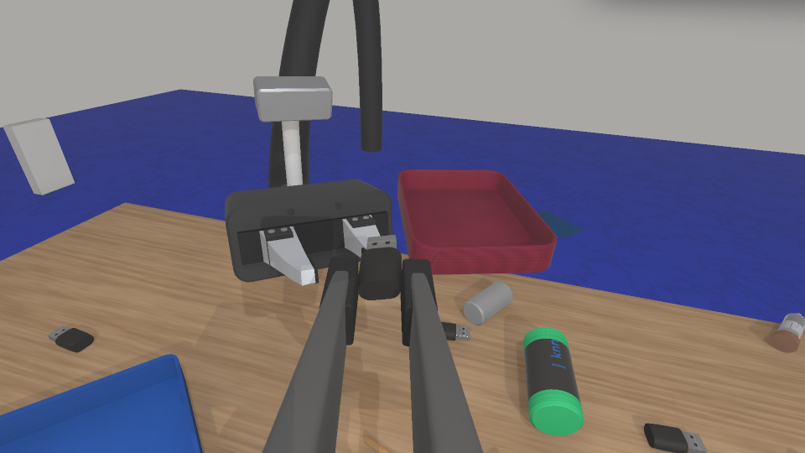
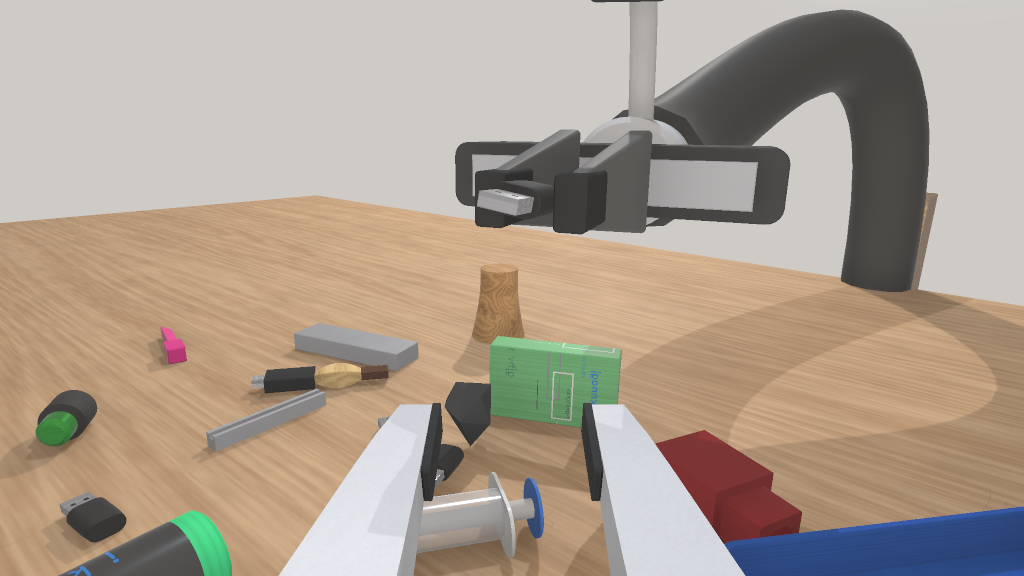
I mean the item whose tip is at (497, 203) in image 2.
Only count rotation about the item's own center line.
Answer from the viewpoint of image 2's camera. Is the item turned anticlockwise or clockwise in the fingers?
Clockwise

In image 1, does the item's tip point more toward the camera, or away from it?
Away

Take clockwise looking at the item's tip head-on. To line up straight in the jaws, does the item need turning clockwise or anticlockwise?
Anticlockwise
